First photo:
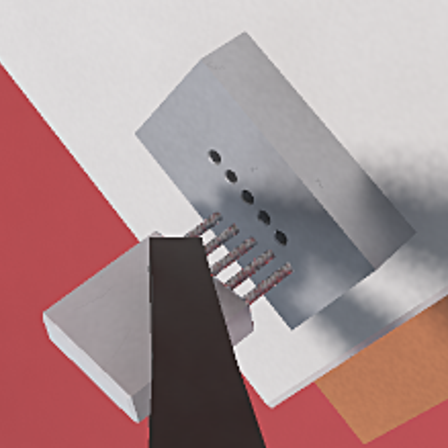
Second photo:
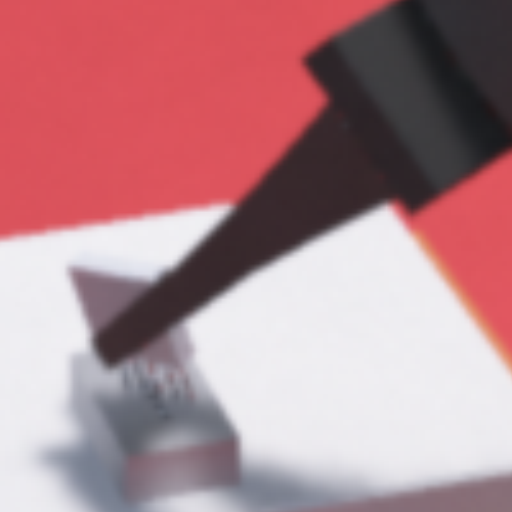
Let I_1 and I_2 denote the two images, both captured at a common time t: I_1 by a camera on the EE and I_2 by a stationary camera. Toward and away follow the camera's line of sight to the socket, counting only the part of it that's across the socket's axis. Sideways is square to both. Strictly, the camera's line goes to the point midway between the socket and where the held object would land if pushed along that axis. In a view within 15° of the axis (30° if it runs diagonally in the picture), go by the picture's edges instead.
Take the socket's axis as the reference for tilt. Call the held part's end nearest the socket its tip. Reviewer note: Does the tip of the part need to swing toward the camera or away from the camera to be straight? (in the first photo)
The tip needs to swing 17° away from the camera.
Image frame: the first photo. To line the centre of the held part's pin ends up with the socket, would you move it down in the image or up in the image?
up
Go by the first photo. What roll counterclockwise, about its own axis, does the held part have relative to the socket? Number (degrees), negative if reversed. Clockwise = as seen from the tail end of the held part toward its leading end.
37
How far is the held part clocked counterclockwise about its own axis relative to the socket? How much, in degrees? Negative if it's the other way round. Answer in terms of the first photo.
37
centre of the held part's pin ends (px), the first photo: [253, 240]
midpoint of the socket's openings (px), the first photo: [246, 197]
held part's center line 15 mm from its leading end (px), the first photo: [134, 331]
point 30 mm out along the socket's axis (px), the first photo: [31, 362]
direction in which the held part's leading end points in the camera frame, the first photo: [0.78, -0.47, 0.42]
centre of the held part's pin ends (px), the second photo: [160, 392]
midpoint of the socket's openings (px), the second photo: [153, 394]
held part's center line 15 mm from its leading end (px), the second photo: [127, 299]
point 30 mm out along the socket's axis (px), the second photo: [154, 192]
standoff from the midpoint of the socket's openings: 2.6 mm
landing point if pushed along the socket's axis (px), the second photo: [159, 409]
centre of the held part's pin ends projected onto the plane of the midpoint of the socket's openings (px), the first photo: [269, 227]
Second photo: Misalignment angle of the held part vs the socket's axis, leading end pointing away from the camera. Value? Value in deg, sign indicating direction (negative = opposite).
3
